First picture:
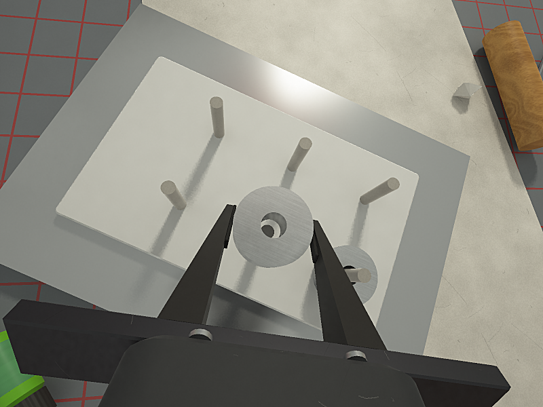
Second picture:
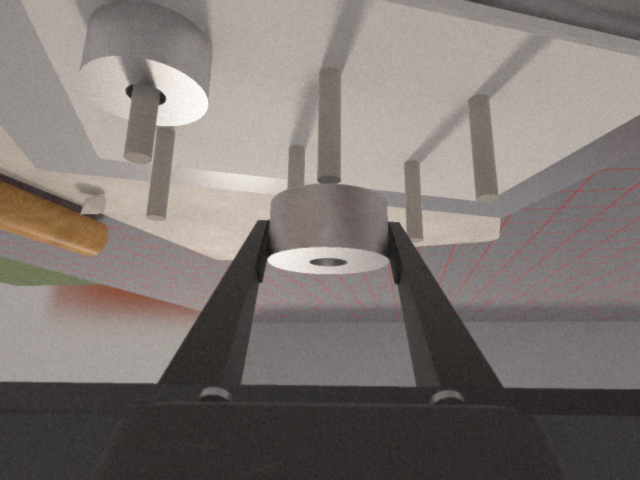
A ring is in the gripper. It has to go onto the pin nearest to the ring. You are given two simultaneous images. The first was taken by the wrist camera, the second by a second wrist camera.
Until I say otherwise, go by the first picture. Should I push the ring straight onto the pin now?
Yes. It's lined up and straight, so slide it straight on.
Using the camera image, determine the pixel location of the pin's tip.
(267, 231)
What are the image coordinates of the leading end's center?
(268, 230)
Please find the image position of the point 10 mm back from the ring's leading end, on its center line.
(271, 227)
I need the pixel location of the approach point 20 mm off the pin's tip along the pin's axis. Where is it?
(272, 225)
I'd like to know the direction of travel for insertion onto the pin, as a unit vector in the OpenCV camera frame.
[-0.14, 0.25, 0.96]
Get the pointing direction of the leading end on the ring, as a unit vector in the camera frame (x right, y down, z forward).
[-0.14, 0.25, 0.96]
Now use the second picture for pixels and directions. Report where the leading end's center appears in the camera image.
(328, 205)
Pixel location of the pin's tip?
(329, 180)
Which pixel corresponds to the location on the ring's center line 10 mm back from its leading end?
(328, 239)
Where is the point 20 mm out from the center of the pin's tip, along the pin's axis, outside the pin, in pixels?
(328, 246)
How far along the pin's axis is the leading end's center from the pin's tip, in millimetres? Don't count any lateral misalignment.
8 mm
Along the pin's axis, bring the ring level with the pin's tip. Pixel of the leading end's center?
(329, 179)
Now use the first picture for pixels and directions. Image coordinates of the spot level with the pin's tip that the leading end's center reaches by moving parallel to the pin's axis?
(266, 233)
